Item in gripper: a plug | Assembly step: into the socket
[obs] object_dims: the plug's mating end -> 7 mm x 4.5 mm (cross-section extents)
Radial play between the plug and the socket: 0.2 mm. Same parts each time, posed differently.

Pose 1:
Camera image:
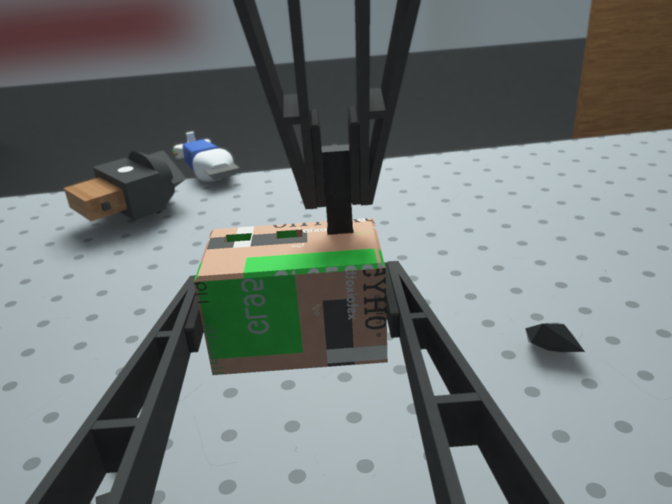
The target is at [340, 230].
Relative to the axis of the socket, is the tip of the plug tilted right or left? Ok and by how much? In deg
0°

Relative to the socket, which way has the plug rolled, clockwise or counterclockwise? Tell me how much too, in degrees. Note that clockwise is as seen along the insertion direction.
0°

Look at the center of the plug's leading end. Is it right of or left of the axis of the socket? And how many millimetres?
0.0 mm

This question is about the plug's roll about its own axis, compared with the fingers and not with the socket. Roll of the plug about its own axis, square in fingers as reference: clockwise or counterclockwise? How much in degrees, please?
0°
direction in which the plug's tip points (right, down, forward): [0.06, 0.88, 0.46]

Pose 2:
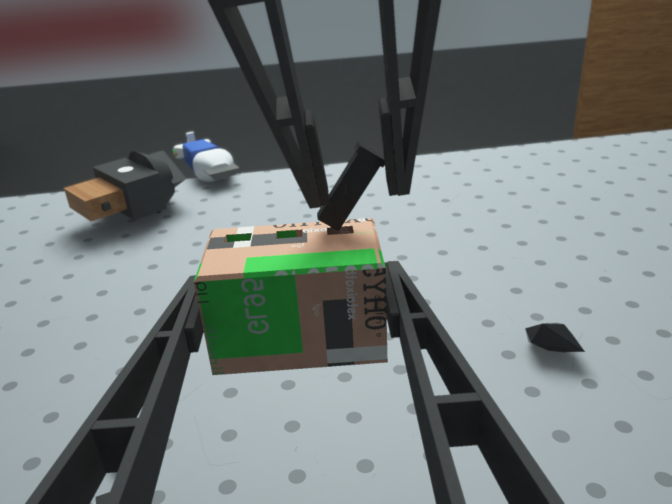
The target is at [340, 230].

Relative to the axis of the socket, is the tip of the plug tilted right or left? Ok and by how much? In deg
34° left

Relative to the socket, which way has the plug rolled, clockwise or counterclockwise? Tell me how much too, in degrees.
0°

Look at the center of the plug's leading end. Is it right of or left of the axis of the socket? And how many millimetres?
3.4 mm left

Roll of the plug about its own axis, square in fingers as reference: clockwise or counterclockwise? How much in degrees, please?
4° counterclockwise
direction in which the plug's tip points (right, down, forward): [-0.51, 0.79, 0.33]

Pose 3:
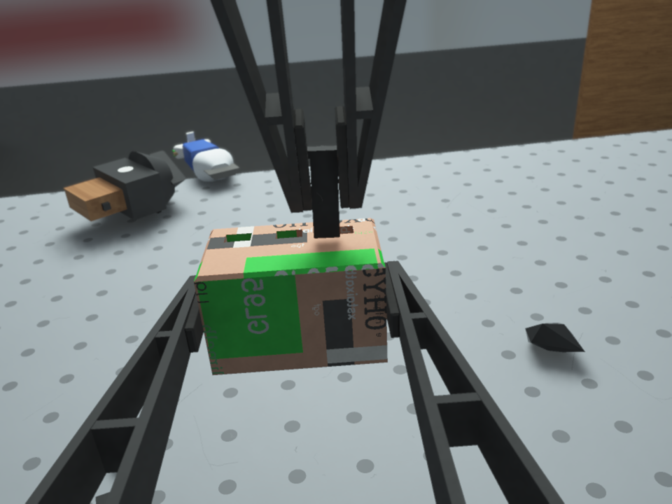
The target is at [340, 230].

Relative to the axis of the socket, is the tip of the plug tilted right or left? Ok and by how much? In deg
2° left

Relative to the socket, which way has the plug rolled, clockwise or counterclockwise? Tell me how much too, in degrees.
0°

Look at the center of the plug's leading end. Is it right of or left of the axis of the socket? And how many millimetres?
3.8 mm left

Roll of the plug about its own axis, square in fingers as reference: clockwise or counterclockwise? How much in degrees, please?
0°
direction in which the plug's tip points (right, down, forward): [0.03, 0.93, 0.38]

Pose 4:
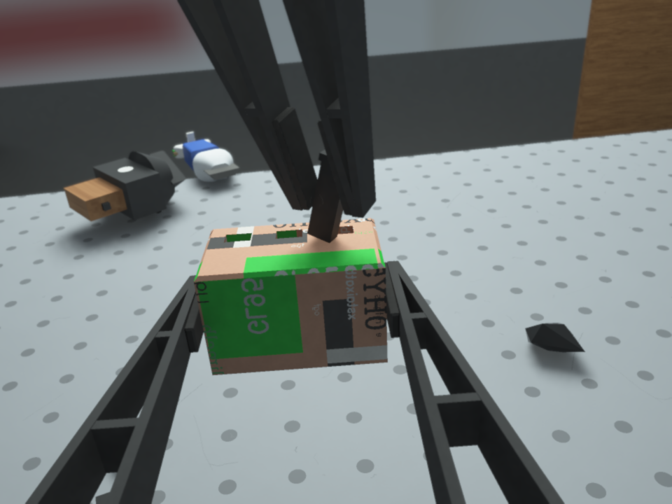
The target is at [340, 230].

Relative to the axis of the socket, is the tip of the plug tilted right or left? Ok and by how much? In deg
14° left

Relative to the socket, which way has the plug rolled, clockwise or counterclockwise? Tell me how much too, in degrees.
29° clockwise

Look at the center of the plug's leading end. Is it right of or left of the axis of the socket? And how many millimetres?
5.1 mm left

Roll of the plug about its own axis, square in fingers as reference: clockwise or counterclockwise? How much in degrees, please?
7° counterclockwise
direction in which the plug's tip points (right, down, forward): [-0.19, 0.84, 0.50]

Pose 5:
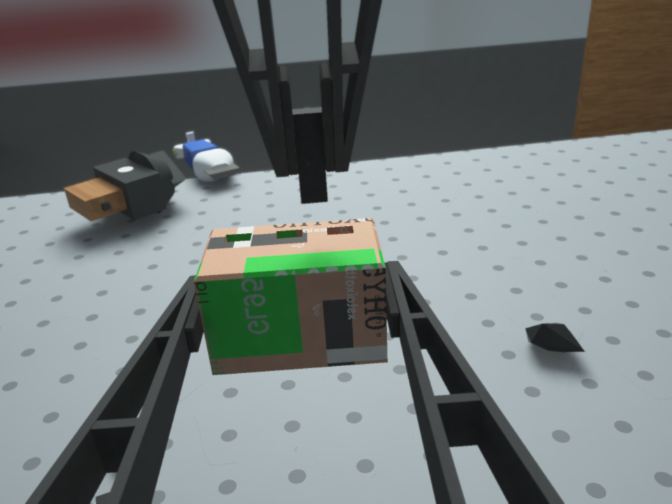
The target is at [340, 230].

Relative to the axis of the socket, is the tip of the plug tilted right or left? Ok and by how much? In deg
0°

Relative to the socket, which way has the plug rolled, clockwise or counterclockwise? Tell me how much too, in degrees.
2° counterclockwise

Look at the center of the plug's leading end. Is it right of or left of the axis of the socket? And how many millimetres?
6.4 mm left

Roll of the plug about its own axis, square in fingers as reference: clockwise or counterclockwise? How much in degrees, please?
0°
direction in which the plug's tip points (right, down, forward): [0.06, 0.88, 0.46]

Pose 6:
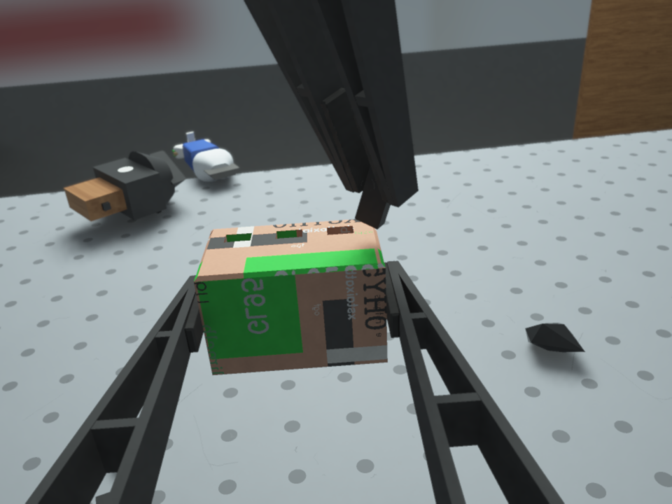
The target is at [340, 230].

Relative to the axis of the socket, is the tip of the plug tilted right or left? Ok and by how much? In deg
17° left

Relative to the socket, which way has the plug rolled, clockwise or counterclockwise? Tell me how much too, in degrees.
30° clockwise

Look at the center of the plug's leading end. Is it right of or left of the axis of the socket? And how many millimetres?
8.0 mm right

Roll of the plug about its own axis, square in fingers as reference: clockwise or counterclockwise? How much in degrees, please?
25° counterclockwise
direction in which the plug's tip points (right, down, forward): [-0.24, 0.83, 0.51]

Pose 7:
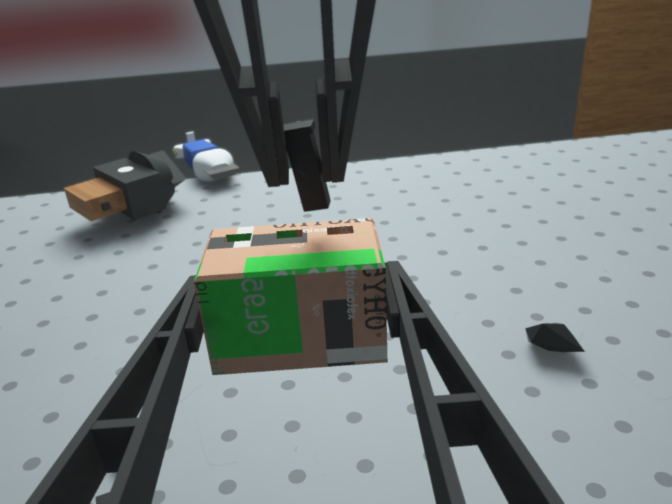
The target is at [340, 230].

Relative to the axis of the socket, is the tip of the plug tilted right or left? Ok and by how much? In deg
9° right

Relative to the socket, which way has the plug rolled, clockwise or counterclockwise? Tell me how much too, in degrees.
10° clockwise

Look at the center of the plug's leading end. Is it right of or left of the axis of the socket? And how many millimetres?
5.8 mm left

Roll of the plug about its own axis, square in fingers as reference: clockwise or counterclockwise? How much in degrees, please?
10° clockwise
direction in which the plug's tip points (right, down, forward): [0.22, 0.84, 0.50]

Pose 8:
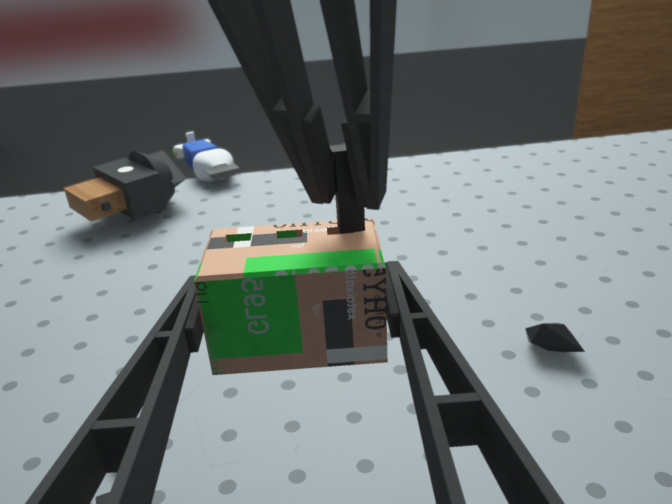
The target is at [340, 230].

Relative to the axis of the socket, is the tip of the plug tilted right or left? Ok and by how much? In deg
0°

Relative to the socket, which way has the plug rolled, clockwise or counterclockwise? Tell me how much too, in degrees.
7° counterclockwise

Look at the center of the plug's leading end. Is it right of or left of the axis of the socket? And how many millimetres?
3.1 mm right

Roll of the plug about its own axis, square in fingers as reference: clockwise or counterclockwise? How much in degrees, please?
32° counterclockwise
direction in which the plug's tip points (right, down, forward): [0.06, 0.88, 0.47]
